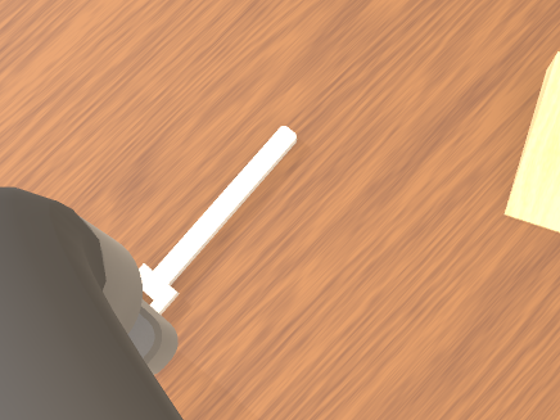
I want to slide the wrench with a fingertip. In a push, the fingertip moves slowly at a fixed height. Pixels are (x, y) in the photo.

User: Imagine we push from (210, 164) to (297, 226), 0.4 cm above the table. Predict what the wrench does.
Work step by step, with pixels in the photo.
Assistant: In the photo, it goes mostly right.
The center of mass is at (204, 229).
The push's line passes above the center of mass.
Pushing right, above the center of mass, turns it clockwise.
Answer: It slides, and turns clockwise by about 35° (seen from above).
